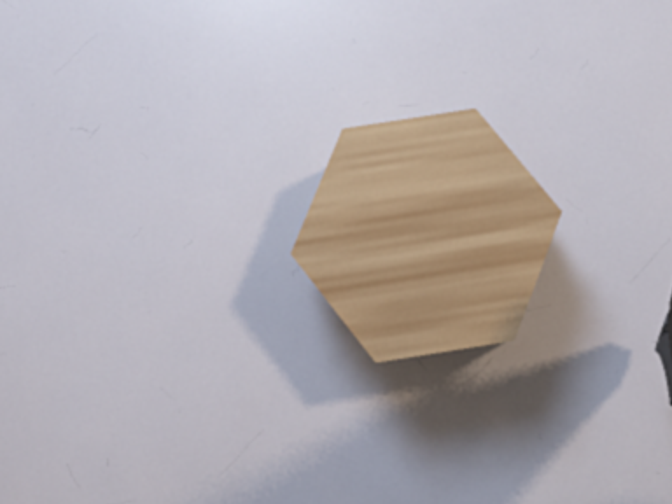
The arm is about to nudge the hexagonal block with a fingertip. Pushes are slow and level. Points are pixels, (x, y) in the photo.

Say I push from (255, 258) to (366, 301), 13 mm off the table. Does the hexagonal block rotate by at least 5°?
Yes
